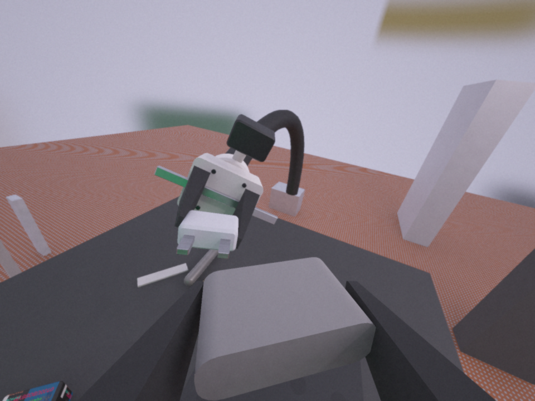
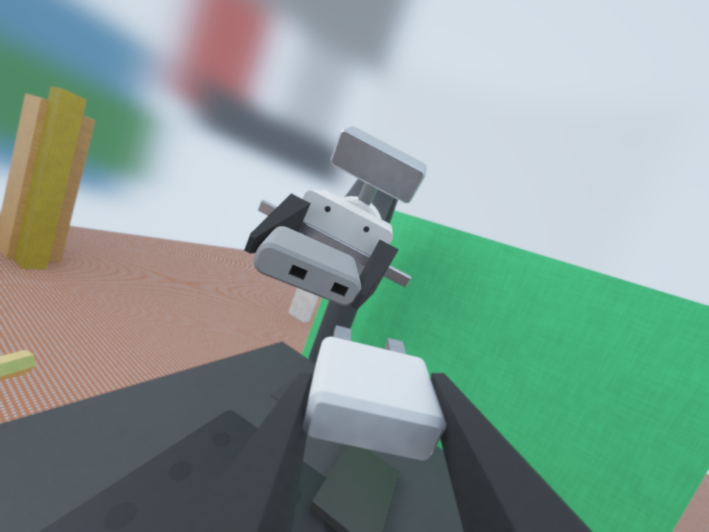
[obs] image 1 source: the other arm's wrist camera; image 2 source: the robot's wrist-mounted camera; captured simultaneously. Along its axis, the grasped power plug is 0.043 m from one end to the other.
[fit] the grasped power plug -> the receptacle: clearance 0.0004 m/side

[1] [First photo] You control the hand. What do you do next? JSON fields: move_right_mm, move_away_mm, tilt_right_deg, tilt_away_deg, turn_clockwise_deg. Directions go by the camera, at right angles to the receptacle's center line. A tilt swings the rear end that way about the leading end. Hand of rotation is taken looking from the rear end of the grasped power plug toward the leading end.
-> {"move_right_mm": 24.3, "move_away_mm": -2.7, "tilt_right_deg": -6, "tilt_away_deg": 0, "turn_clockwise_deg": 11}

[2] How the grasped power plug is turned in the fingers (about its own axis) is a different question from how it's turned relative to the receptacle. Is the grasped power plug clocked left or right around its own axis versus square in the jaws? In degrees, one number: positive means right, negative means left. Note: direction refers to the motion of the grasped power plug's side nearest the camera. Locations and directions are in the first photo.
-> -16

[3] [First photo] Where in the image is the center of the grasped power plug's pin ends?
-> [203, 253]

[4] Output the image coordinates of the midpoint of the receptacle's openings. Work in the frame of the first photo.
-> [255, 278]

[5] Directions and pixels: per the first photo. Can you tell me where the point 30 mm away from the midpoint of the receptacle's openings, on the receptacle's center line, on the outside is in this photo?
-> [246, 243]

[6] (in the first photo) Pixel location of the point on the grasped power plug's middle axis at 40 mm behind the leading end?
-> [212, 223]

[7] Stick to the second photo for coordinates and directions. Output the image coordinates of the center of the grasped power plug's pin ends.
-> [368, 336]

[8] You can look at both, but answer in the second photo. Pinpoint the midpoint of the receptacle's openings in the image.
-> [319, 281]

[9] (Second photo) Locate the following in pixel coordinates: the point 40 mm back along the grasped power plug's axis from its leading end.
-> [373, 421]

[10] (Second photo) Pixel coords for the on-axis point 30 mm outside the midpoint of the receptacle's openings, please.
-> [315, 313]

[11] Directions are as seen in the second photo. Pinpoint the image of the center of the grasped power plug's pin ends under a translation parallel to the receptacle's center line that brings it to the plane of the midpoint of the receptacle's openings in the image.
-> [361, 302]

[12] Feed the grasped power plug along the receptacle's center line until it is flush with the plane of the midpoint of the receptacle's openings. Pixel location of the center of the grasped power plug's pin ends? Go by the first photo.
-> [198, 291]

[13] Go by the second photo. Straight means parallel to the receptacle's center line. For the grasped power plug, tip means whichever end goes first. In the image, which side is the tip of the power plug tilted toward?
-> Right

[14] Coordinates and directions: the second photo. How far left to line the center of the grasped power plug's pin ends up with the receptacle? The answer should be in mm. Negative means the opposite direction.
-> 20
